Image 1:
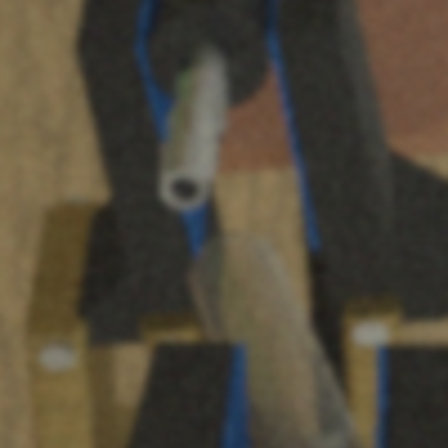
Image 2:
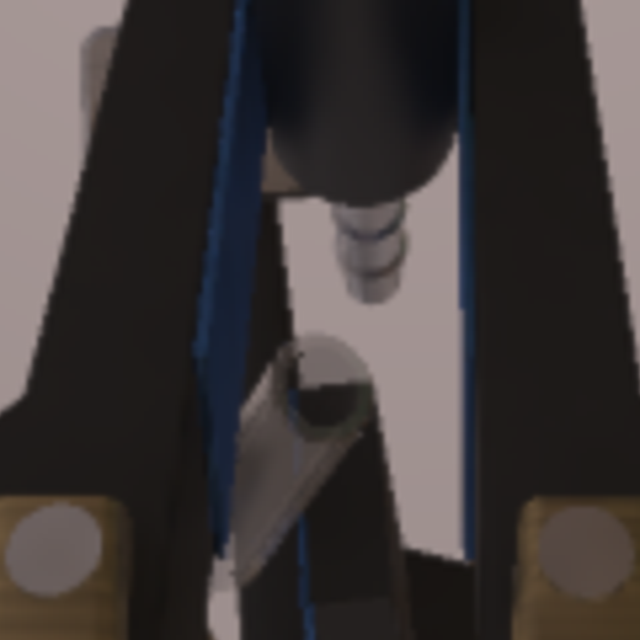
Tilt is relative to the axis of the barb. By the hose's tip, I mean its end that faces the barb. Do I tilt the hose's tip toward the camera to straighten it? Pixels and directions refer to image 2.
No.
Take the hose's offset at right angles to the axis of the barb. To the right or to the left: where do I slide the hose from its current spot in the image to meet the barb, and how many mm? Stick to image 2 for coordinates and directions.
To the right, 4.7 mm
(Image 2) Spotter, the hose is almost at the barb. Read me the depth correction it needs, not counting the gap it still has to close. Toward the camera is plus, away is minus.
-7.1 mm
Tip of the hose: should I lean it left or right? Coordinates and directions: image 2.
Left.
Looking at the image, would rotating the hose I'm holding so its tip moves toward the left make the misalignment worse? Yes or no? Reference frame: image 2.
No
